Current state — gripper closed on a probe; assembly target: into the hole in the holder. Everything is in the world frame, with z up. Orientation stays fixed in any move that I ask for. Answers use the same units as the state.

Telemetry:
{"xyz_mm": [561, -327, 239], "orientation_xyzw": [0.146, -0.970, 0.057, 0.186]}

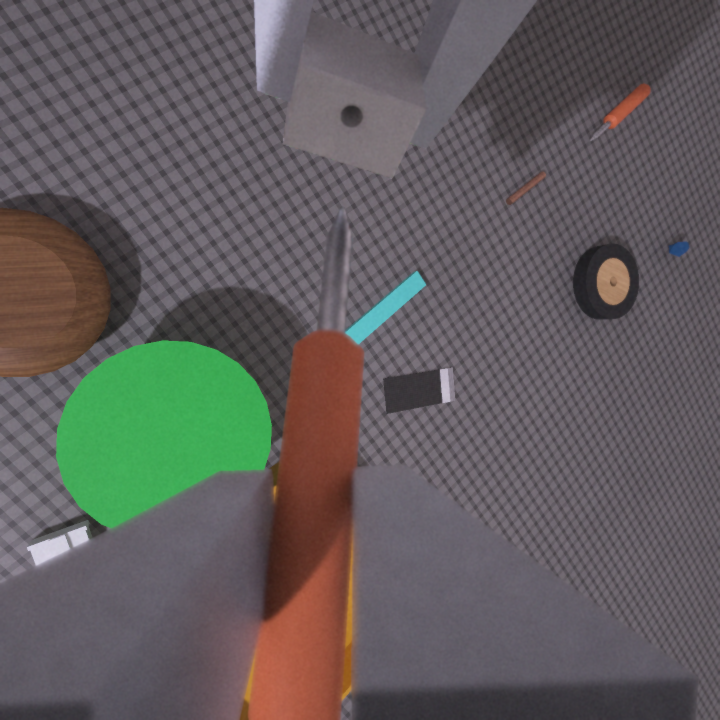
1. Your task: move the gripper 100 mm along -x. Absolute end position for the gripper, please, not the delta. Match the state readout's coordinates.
[461, -327, 239]
